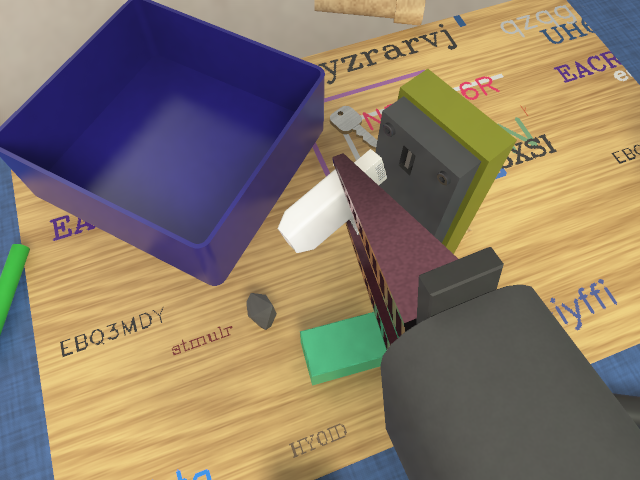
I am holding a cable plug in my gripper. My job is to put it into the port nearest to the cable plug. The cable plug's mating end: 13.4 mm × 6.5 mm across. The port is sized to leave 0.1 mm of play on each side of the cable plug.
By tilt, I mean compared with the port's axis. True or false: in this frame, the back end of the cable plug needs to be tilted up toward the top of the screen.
True

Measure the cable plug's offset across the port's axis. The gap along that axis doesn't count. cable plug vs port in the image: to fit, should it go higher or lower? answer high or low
low

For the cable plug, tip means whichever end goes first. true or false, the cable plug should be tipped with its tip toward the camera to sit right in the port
false

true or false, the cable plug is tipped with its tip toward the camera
true

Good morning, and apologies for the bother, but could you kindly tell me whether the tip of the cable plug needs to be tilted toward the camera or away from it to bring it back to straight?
Away

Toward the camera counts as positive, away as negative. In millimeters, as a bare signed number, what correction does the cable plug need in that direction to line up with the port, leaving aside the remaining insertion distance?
-3.4
